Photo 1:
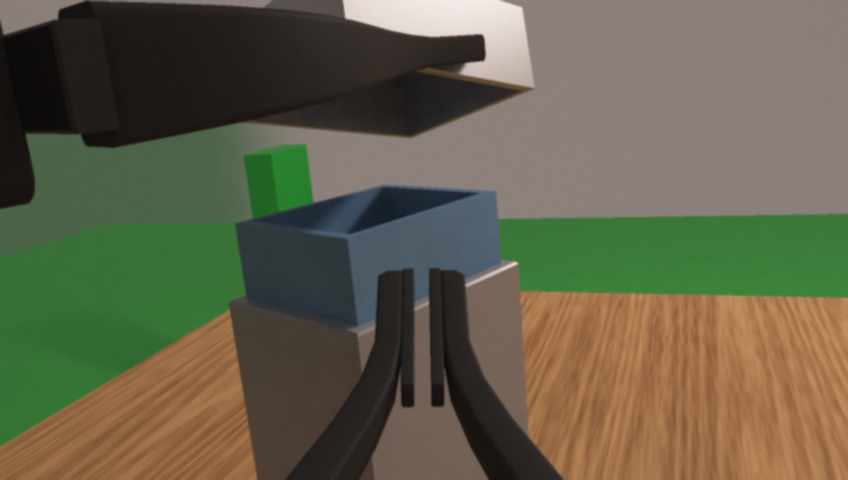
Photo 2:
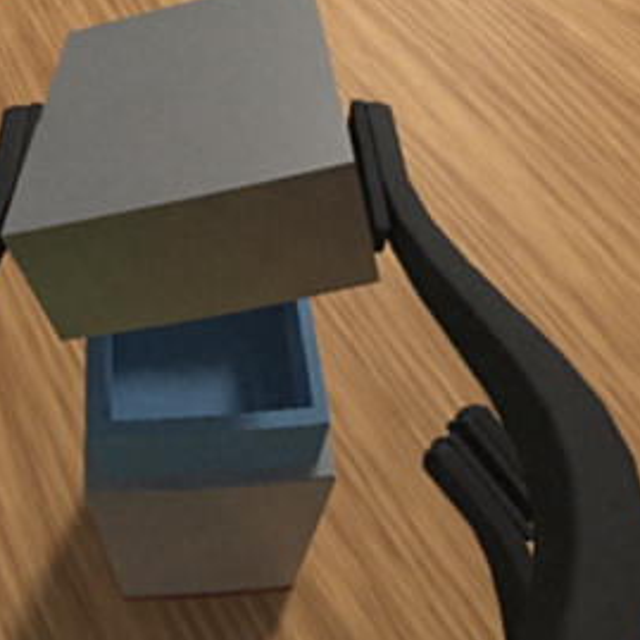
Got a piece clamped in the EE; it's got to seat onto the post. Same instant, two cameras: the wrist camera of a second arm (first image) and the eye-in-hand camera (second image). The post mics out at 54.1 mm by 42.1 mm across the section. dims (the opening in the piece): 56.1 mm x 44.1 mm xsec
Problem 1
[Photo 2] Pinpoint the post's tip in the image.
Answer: [199, 303]

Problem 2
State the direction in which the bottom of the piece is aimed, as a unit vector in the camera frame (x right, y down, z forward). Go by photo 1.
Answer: [0.13, 0.99, -0.10]

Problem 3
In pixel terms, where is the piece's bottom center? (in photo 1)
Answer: [387, 105]

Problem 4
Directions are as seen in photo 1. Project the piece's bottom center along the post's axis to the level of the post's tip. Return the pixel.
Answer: [396, 202]

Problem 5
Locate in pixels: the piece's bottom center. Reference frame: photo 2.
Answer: [216, 189]

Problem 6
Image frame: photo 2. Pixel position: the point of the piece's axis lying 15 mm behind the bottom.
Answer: [191, 119]

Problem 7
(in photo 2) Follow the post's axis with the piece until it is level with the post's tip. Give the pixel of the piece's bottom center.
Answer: [215, 273]

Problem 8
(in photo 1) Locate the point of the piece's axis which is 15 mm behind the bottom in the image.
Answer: [379, 49]

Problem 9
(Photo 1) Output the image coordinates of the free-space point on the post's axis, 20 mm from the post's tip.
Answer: [360, 129]

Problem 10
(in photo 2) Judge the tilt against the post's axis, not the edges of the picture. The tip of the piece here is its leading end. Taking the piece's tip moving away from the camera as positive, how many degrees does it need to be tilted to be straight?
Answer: 12°

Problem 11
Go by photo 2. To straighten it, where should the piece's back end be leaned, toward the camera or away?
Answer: It should be leaned toward the camera.

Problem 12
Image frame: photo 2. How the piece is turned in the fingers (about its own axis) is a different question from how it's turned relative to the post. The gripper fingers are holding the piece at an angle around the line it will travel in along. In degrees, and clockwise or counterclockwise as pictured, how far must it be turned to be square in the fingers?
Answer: 2 degrees, counterclockwise

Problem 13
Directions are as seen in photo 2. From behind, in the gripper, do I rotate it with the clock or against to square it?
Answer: against

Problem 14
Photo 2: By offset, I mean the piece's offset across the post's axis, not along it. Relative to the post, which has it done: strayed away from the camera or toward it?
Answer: away

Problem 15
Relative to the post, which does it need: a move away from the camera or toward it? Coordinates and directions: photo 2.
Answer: toward

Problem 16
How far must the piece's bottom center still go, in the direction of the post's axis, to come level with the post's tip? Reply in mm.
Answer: 25.3 mm

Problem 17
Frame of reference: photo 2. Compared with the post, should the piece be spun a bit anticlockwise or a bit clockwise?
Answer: anticlockwise

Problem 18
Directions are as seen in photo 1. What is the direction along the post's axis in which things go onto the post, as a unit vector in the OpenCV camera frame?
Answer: [0.09, 0.97, 0.24]

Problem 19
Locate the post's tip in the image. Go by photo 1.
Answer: [369, 206]

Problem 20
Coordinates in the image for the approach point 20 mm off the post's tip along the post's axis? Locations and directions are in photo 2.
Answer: [199, 240]

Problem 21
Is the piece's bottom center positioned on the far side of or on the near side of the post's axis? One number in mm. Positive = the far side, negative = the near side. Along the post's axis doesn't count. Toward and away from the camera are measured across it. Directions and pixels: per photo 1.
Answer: 2.3

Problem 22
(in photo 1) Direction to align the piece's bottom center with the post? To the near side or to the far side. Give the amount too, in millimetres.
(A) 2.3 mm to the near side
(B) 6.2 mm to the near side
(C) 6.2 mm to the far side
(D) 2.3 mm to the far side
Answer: A

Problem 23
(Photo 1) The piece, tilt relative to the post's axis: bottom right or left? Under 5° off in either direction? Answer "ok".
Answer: ok
